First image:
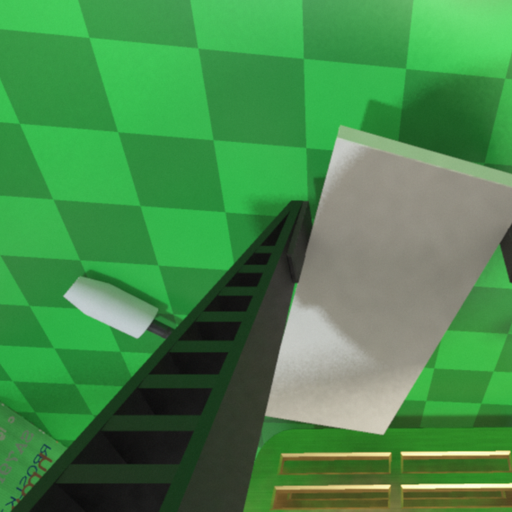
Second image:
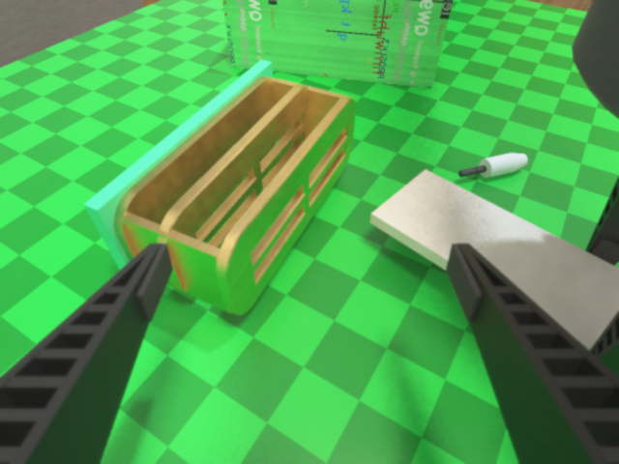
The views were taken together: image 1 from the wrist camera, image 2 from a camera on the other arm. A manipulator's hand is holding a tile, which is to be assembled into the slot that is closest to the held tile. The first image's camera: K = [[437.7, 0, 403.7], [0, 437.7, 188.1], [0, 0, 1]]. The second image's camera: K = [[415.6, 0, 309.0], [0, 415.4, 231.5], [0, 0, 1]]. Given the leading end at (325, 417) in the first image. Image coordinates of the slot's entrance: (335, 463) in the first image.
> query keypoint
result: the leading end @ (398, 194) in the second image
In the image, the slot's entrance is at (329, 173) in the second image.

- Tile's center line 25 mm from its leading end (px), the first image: (344, 372)
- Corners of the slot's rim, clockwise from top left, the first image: (282, 455), (389, 454), (388, 471), (279, 472)
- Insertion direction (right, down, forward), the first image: [0.00, 0.82, 0.57]
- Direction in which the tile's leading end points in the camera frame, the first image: [-0.31, 0.78, 0.55]
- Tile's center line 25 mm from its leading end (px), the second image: (452, 225)
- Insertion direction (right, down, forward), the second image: [-0.90, -0.32, 0.29]
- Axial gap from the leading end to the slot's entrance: 31.0 mm
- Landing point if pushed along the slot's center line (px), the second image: (329, 173)
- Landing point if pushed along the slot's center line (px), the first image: (334, 463)
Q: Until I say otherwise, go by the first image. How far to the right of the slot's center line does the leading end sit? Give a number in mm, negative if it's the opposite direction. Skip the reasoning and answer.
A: -0.1
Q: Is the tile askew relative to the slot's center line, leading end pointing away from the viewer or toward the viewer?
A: Away
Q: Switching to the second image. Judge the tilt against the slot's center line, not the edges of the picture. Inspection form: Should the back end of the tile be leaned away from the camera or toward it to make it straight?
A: The back end should be leaned 14° away from the camera.
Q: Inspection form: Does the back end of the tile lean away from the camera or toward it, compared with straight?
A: The back end leans 14° toward the camera.
